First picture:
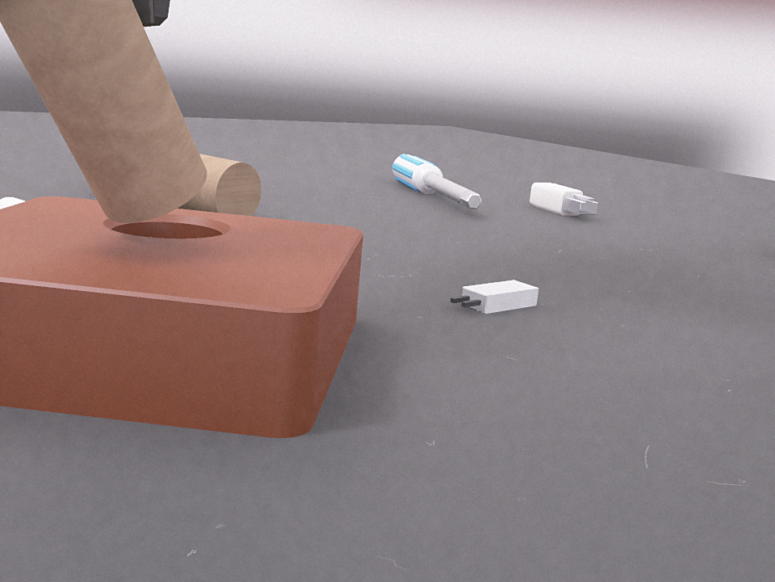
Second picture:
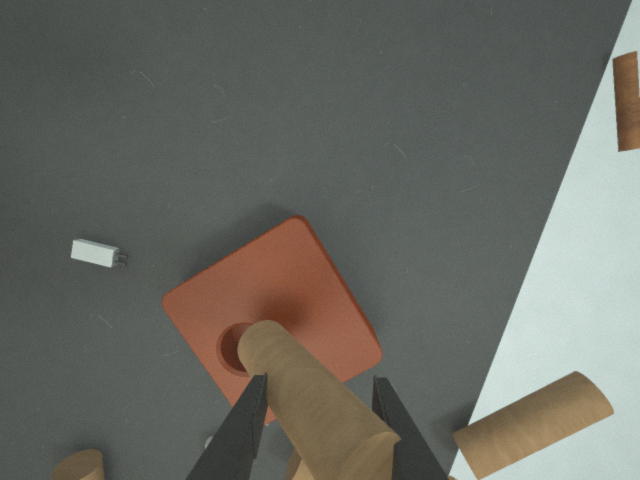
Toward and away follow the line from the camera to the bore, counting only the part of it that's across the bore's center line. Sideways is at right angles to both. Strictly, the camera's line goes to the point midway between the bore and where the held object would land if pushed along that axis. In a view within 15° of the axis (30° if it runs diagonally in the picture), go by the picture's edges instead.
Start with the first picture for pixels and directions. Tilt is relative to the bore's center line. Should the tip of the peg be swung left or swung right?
It should be swung left.
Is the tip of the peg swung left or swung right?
It's swung right.
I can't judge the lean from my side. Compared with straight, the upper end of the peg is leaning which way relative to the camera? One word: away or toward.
toward
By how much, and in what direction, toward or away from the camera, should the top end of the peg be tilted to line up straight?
21° away from the camera
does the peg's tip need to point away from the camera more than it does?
no
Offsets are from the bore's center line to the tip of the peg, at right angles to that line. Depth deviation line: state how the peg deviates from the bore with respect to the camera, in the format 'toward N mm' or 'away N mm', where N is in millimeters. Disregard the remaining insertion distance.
toward 15.6 mm
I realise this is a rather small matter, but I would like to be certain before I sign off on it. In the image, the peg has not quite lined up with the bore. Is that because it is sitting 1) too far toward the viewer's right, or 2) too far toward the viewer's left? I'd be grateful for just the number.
2
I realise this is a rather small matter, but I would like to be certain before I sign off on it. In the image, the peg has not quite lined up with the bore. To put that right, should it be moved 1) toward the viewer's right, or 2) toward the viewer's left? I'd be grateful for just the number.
1
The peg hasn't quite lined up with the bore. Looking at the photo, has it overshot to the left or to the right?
It has overshot to the left.
